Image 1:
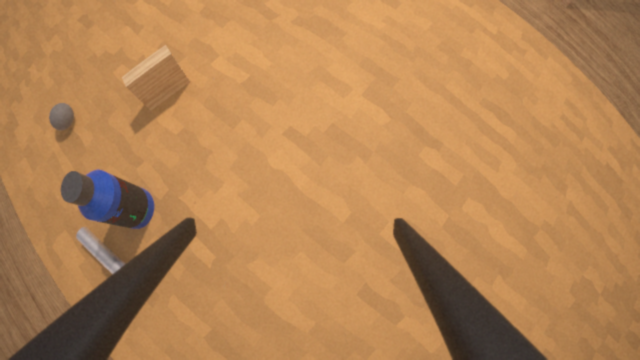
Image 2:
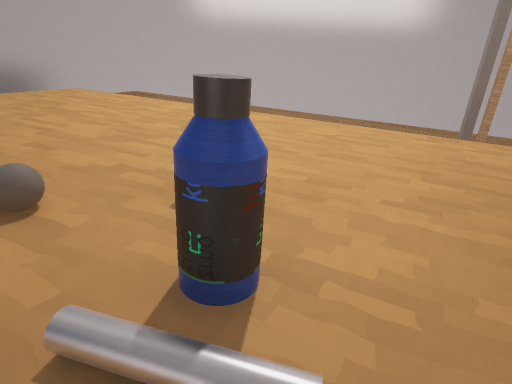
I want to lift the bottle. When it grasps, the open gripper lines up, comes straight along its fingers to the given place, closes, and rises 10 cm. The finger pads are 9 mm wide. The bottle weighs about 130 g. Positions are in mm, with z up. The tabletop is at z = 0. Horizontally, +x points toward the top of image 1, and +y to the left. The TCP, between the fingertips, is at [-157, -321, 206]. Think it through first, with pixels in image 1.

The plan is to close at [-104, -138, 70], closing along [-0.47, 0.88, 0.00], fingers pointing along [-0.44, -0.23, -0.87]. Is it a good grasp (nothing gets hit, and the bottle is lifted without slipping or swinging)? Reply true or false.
Open fingertips: [89, 196] and [150, 158]
Their height above the table: 70 mm
Way in: a finger hits the bottle at [78, 187].
Answer: false
